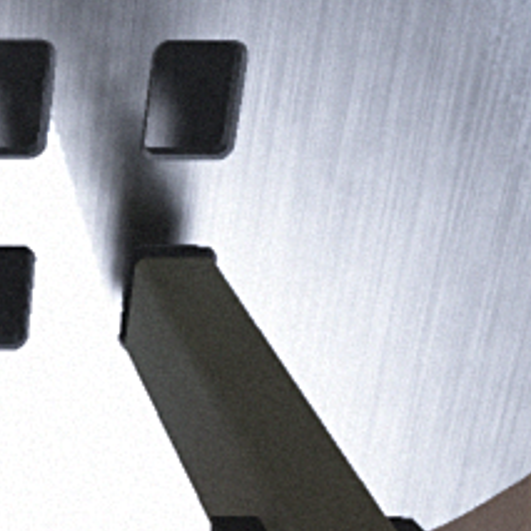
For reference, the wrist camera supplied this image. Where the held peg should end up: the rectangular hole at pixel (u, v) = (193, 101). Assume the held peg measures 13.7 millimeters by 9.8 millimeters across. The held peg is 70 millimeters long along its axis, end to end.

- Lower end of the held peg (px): (170, 308)
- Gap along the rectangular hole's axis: 6.8 mm
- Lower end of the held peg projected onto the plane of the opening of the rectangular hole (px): (157, 284)

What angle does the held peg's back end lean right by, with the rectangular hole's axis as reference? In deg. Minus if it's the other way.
1

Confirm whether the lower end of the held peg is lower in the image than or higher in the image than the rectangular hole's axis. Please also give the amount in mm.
Lower, 24.2 mm

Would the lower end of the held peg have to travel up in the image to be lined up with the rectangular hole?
Yes

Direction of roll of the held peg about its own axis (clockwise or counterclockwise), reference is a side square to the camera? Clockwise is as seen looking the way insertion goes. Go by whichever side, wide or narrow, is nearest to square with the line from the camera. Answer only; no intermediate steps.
Clockwise

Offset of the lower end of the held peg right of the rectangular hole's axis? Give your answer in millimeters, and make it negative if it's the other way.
-1.4

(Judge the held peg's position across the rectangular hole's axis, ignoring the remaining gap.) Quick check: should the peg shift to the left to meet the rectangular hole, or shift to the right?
It should shift to the right.
